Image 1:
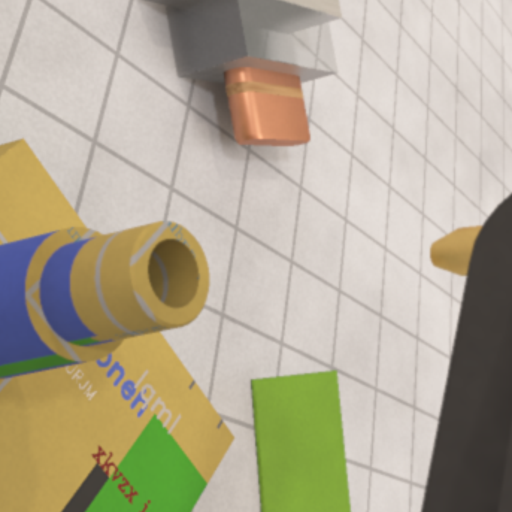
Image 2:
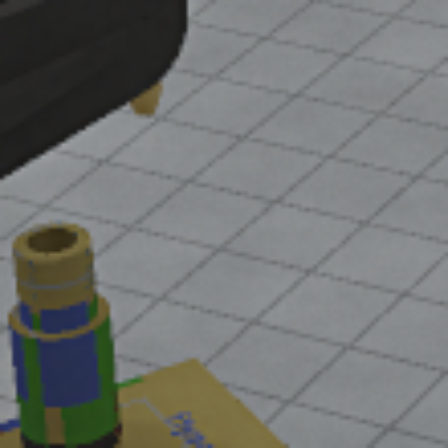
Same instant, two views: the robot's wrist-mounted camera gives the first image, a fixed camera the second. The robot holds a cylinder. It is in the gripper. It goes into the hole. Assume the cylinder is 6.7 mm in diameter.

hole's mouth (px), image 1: (174, 273)
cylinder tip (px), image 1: (436, 254)
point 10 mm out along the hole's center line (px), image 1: (240, 258)
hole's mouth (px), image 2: (51, 240)
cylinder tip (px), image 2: (145, 111)
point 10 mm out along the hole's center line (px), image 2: (46, 189)
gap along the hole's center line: 27 mm
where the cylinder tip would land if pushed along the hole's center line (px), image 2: (158, 250)
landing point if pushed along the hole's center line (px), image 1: (271, 289)
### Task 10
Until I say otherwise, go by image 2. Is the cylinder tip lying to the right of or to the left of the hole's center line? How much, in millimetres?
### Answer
right, 18 mm
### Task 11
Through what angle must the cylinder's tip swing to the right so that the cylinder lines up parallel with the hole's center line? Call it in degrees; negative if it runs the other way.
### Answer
-3
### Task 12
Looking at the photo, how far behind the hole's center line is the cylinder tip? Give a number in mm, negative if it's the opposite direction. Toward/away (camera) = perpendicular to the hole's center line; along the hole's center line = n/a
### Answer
-8
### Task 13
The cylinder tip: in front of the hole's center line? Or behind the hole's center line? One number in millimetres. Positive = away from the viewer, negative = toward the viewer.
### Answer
-8
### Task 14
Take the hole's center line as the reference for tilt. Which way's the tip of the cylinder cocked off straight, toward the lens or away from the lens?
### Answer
Away
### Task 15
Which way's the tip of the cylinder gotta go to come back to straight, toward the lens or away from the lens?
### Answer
Toward
